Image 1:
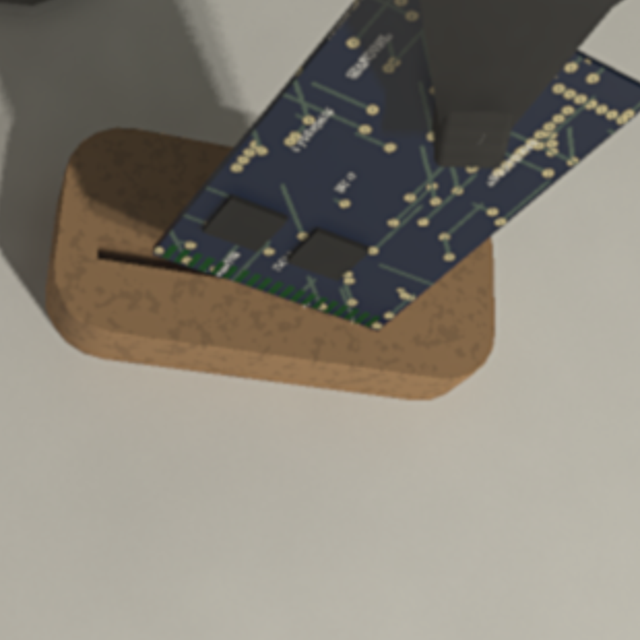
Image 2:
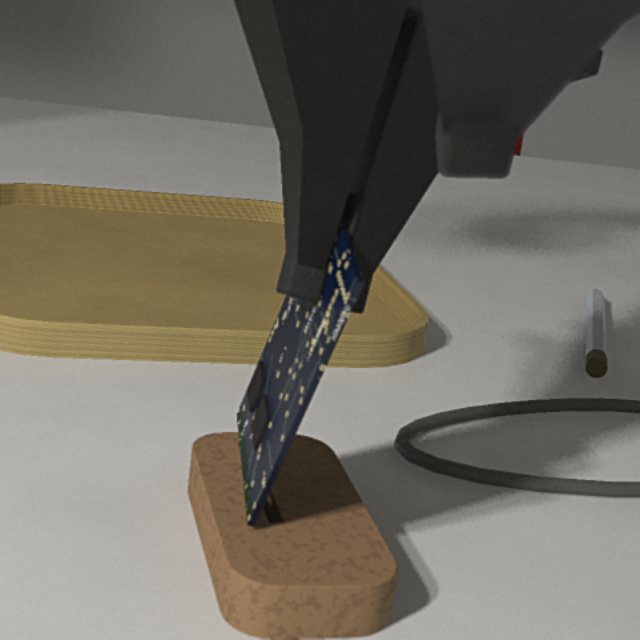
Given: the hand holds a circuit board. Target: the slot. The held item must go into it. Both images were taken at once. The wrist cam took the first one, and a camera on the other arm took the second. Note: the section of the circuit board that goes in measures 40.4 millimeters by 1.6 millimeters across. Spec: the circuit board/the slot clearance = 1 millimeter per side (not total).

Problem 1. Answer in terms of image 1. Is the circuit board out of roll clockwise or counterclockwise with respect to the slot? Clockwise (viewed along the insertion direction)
clockwise
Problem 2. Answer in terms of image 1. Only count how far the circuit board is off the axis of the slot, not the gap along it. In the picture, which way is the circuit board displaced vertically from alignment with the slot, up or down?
Down
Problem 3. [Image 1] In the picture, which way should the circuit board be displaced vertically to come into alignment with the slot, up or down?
Up
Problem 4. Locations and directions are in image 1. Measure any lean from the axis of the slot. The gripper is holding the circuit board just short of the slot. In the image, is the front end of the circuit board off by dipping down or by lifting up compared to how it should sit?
down
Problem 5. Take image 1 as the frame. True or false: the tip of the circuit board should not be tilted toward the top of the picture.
False
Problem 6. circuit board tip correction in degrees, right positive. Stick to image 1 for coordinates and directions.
14
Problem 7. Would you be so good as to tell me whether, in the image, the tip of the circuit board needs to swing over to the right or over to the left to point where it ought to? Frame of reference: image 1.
It needs to swing 14° over to the right.
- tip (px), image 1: [269, 291]
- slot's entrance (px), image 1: [229, 269]
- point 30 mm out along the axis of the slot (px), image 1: [280, 186]
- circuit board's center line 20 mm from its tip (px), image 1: [337, 223]
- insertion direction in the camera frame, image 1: [-0.31, 0.35, 0.88]
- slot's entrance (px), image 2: [259, 479]
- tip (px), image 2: [244, 467]
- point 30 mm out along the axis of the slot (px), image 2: [274, 361]
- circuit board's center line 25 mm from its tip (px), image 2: [281, 381]
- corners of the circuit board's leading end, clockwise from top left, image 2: [236, 415], [242, 416], [254, 527], [247, 525]
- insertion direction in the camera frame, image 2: [-0.13, 0.96, 0.27]
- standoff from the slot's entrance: 5.8 mm
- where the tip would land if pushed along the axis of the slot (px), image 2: [241, 490]
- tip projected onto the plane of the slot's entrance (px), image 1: [260, 304]
